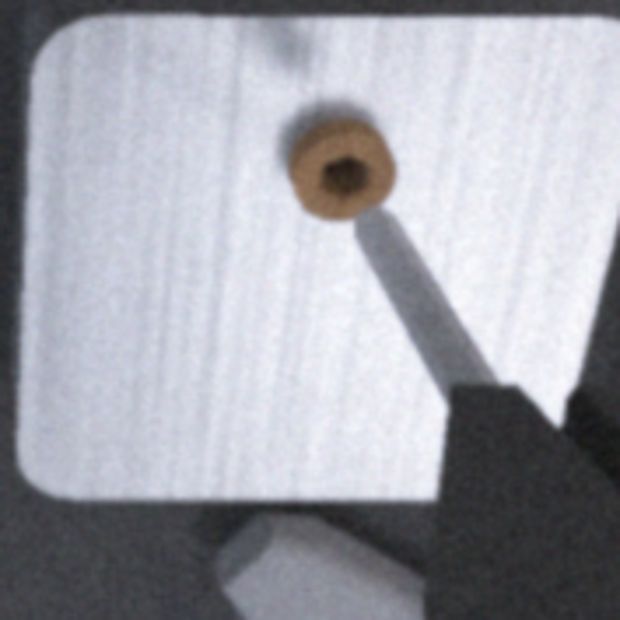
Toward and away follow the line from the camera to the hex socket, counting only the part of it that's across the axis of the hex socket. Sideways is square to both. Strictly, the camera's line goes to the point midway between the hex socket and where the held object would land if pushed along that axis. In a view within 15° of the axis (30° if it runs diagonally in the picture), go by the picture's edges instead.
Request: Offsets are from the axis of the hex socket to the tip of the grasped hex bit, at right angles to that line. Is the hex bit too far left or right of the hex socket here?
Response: right

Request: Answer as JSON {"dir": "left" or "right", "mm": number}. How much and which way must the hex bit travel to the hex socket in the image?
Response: {"dir": "left", "mm": 1}

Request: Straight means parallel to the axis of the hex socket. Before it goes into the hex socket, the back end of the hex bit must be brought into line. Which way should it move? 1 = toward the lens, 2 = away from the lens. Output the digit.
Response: 2

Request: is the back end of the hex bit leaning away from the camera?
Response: no

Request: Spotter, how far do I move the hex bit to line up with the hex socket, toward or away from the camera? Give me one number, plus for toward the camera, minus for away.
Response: -1 mm

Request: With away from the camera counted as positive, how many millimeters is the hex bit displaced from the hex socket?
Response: -1 mm

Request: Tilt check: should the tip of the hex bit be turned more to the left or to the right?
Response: right

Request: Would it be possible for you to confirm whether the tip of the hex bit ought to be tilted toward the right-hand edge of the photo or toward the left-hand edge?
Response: It ought to be tilted toward the right-hand edge.
